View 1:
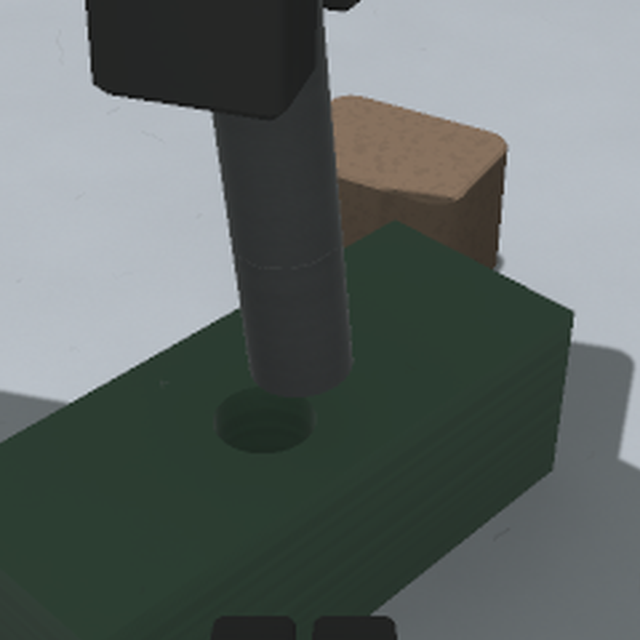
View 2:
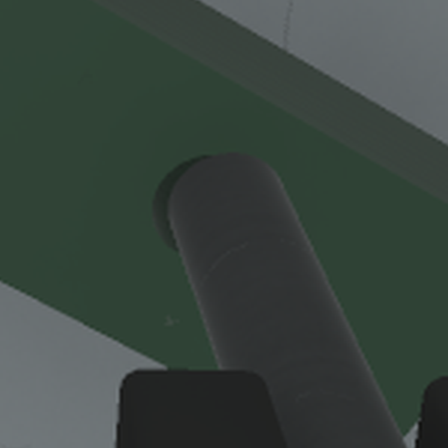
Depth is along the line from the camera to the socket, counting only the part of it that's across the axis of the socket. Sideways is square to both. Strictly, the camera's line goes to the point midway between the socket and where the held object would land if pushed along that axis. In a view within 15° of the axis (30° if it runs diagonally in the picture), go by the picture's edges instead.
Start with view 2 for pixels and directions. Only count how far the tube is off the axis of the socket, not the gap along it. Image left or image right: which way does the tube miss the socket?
Image right
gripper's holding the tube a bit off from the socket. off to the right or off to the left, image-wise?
to the right
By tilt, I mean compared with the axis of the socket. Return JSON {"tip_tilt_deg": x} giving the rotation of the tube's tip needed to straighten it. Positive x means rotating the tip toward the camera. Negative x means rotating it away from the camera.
{"tip_tilt_deg": -5}
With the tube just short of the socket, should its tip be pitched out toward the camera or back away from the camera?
Back away from the camera
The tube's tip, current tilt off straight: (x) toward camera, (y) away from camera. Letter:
x
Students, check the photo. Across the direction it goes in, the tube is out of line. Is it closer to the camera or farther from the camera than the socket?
Closer
